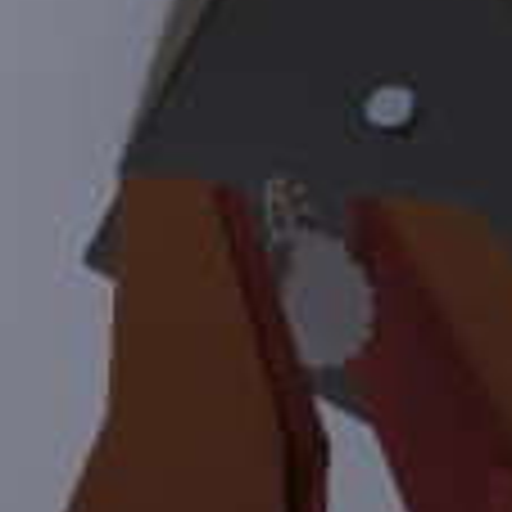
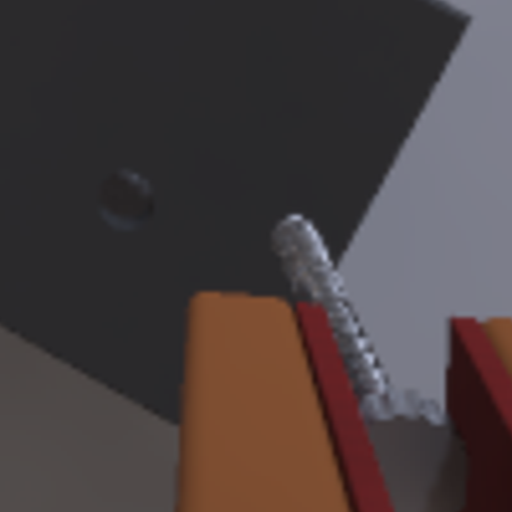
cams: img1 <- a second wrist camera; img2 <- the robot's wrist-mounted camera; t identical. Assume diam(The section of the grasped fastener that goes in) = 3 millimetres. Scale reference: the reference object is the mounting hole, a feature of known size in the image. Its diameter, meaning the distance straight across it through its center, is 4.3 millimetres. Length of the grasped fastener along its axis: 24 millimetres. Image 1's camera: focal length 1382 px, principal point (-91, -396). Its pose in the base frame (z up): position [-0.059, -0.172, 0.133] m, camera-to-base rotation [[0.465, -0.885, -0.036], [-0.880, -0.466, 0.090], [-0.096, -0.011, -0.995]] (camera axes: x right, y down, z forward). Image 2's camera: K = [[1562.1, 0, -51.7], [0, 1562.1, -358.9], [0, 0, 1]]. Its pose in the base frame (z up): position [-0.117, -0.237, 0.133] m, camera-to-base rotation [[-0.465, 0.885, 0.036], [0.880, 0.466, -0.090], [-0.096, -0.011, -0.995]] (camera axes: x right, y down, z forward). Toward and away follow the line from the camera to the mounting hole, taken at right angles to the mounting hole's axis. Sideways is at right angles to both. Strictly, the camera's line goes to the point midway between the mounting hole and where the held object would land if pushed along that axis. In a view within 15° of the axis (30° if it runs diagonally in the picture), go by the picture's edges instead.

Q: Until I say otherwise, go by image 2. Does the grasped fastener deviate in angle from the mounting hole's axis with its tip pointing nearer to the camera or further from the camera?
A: Nearer
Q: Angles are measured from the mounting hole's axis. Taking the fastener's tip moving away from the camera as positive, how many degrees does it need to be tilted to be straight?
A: 9°
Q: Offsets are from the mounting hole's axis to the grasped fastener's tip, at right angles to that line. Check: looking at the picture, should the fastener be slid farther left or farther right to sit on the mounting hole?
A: Farther left
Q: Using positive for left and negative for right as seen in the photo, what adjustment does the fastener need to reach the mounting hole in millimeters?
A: +11 mm
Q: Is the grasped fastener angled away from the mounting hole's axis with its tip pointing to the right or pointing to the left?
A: Left
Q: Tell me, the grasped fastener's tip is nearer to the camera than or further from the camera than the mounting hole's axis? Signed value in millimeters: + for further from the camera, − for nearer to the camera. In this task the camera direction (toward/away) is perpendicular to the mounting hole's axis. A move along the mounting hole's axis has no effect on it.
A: 0
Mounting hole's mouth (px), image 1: (393, 112)
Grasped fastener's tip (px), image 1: (284, 194)
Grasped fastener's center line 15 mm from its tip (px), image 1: (299, 255)
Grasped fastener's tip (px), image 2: (293, 236)
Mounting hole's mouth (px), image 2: (125, 201)
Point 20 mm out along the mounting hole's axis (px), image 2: (130, 313)
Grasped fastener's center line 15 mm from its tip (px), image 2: (355, 372)
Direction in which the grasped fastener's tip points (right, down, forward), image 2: [-0.01, -0.13, 0.99]
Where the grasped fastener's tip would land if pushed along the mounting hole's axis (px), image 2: (273, 176)
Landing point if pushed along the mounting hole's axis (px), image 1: (259, 134)
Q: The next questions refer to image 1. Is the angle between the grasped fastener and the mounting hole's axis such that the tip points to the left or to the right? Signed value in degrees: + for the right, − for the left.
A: +1
